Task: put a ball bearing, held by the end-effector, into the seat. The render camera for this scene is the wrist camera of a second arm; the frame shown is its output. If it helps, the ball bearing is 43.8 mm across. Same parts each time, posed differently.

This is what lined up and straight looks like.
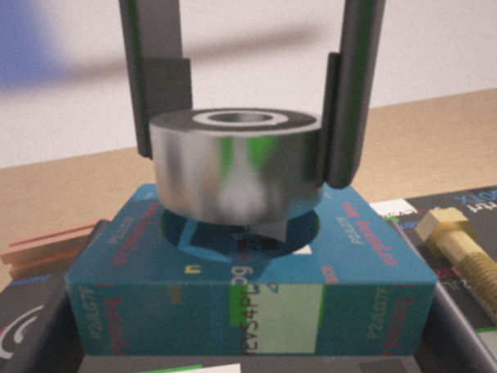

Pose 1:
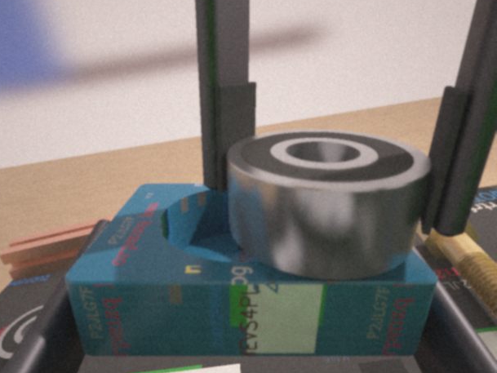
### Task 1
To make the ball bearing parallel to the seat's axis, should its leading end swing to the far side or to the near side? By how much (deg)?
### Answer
2 deg to the near side
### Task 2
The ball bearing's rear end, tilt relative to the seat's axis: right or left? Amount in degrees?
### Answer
1 deg left
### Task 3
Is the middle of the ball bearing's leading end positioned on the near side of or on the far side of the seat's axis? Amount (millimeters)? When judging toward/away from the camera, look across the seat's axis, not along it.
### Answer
6 mm to the near side
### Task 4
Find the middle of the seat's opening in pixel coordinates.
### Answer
(239, 215)
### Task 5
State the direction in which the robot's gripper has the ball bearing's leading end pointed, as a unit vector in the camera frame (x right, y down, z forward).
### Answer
[0.03, 0.91, 0.41]

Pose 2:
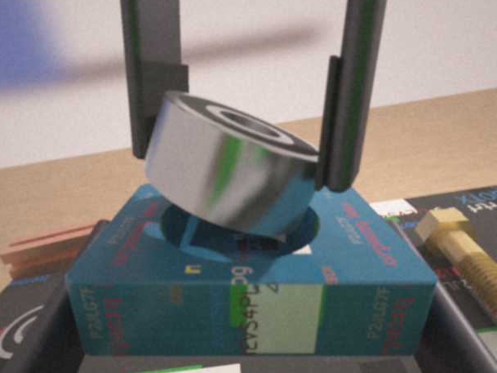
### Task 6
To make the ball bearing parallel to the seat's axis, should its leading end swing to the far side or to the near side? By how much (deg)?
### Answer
0 deg
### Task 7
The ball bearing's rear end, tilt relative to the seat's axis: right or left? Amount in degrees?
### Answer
21 deg right
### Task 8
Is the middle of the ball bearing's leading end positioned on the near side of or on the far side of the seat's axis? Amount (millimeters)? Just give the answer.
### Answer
0 mm
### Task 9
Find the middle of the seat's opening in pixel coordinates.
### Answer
(239, 215)
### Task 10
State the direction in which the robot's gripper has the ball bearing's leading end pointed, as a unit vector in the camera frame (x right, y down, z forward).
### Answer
[-0.37, 0.87, 0.34]

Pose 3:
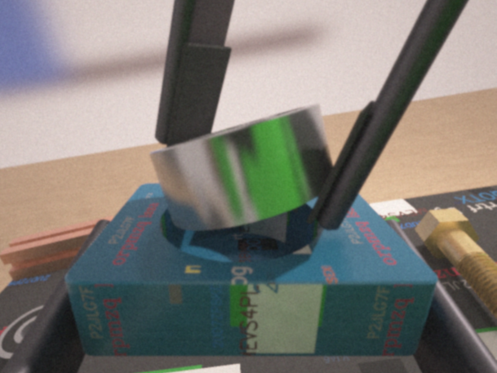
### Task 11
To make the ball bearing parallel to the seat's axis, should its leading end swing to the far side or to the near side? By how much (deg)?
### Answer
9 deg to the far side
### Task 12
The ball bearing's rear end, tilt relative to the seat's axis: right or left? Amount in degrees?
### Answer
16 deg left
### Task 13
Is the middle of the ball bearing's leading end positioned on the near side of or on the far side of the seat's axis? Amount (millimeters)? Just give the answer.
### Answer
2 mm to the near side
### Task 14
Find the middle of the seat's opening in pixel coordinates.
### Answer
(239, 215)
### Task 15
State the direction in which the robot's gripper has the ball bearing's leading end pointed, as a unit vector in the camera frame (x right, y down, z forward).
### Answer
[0.28, 0.94, 0.21]

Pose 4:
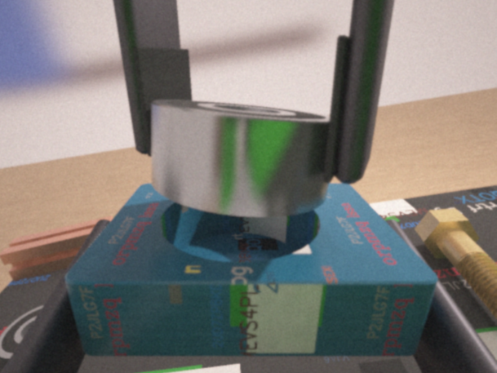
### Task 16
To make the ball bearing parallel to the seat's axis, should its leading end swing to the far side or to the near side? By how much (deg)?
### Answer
3 deg to the far side
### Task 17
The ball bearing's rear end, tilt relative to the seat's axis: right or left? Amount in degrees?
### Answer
5 deg right
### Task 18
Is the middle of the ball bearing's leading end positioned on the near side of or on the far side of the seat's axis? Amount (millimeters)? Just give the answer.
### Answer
3 mm to the near side
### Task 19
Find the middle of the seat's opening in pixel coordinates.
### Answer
(239, 215)
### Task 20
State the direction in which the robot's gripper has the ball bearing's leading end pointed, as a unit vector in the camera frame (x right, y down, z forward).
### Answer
[-0.09, 0.94, 0.32]

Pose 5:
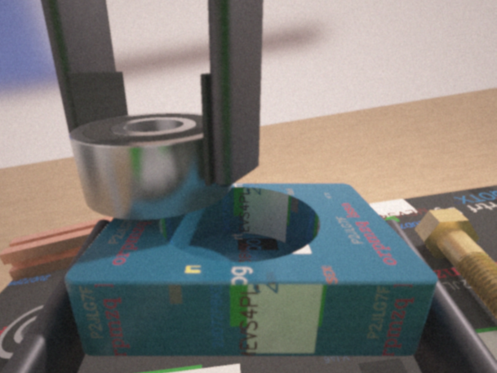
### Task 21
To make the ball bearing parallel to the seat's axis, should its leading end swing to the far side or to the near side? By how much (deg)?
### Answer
2 deg to the near side
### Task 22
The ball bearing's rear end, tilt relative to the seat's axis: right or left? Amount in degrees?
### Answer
1 deg left
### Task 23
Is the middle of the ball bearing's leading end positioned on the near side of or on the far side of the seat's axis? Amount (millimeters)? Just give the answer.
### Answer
14 mm to the far side
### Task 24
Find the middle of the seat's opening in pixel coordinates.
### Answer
(239, 215)
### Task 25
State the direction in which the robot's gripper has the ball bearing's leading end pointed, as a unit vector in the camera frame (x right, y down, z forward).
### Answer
[0.02, 0.91, 0.41]
